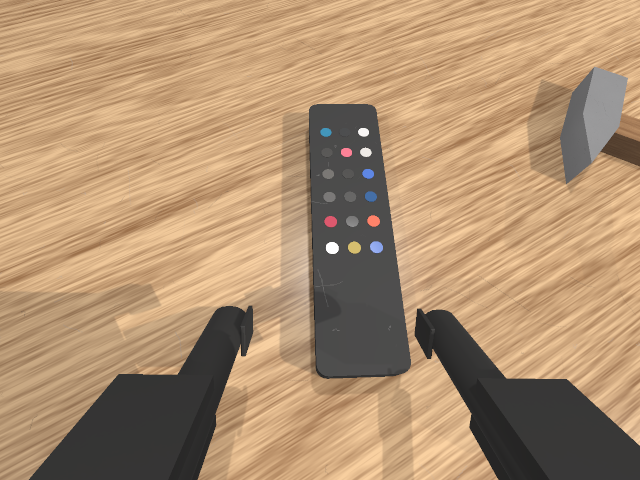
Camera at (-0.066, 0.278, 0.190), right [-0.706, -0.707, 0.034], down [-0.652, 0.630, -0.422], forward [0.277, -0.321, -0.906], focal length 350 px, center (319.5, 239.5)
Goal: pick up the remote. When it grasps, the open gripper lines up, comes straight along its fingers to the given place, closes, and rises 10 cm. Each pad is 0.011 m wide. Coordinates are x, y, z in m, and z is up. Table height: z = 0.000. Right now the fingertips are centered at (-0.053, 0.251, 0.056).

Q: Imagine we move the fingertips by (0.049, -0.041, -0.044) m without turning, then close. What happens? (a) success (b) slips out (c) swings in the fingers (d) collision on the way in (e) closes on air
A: d

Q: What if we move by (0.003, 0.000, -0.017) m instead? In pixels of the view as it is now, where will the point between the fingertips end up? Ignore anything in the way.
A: (326, 323)

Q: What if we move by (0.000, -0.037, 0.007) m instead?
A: (400, 250)

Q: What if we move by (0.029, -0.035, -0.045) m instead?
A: (336, 255)

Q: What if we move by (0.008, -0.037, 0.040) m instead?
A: (406, 193)
